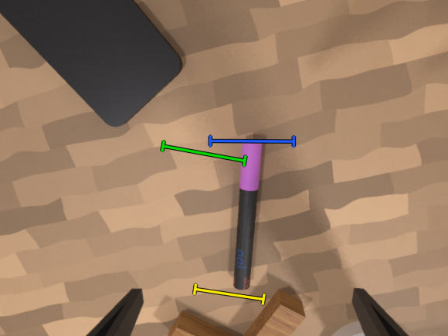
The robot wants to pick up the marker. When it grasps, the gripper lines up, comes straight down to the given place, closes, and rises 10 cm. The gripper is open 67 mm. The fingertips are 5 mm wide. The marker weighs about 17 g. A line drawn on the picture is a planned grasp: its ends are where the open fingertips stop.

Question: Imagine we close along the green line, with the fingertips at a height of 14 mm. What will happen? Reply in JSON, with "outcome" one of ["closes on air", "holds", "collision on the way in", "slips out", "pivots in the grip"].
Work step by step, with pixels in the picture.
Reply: Open fingertips: [163, 146] and [244, 160]
Way in: a finger hits the marker at [248, 158].
Answer: {"outcome": "collision on the way in"}
